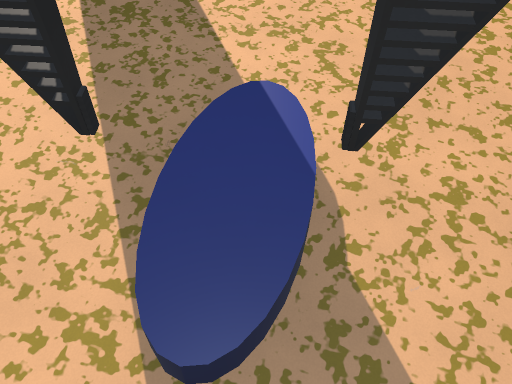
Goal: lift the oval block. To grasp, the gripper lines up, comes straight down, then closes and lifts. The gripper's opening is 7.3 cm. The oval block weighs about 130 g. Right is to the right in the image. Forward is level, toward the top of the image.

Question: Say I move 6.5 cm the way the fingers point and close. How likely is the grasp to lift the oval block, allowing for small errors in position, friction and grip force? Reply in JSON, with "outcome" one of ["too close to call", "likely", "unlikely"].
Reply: {"outcome": "likely"}
